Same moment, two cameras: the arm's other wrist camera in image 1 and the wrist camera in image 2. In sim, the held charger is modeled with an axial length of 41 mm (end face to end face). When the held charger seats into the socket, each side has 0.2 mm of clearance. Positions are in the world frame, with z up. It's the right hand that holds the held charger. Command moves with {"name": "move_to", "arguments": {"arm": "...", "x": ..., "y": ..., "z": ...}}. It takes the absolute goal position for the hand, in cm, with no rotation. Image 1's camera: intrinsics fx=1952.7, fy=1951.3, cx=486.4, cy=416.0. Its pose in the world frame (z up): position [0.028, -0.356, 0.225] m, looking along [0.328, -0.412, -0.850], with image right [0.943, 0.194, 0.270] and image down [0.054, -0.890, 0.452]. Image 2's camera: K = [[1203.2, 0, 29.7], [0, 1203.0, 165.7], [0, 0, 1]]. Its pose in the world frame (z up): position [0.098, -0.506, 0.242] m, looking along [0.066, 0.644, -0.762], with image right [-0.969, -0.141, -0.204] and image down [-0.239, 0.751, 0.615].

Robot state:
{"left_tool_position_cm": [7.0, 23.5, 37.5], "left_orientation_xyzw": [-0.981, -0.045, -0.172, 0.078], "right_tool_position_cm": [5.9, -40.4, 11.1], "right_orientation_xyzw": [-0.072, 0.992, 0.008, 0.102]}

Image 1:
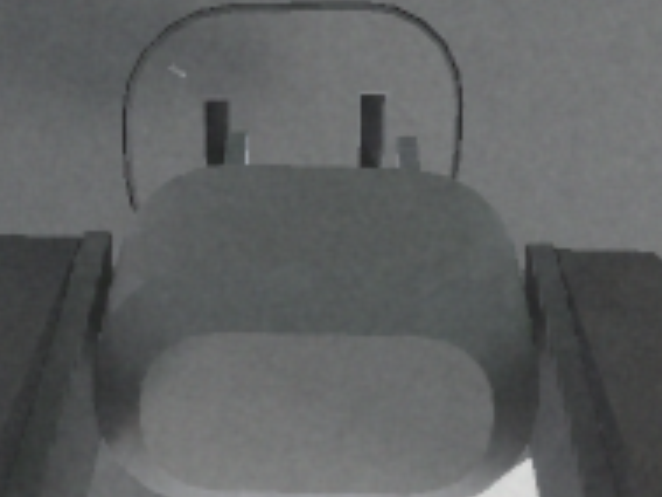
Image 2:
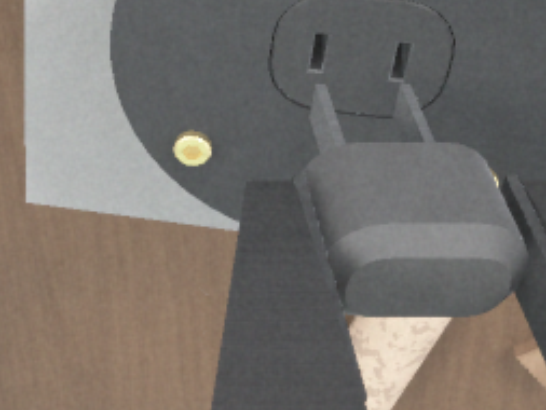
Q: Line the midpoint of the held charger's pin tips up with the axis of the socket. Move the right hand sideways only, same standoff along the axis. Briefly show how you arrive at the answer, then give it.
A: Now at [5.9, -40.4, 11.1]
Move by [0.0, -0.1, 0.0]
x: 5.9 + 0.0 = 5.9
y: -40.4 - 0.1 = -40.5
z: 11.1 + 0.0 = 11.1
=> {"name": "move_to", "arguments": {"arm": "right", "x": 5.9, "y": -40.5, "z": 11.1}}

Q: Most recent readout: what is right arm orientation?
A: [-0.072, 0.992, 0.008, 0.102]
